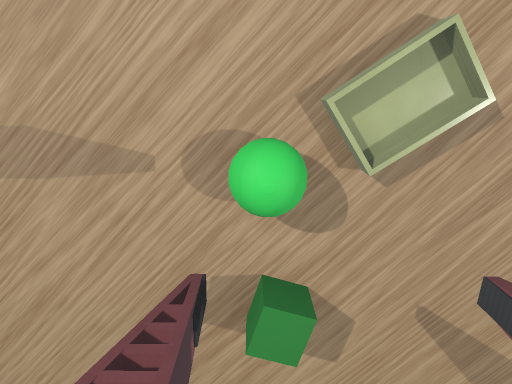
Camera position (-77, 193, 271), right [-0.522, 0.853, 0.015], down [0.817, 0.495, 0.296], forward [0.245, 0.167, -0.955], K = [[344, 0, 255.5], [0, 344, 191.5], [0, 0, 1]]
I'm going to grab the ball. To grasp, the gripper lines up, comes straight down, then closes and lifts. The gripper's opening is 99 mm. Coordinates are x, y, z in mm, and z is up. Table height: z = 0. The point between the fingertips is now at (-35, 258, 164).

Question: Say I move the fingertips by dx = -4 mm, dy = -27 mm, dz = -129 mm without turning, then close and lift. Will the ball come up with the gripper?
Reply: Yes.
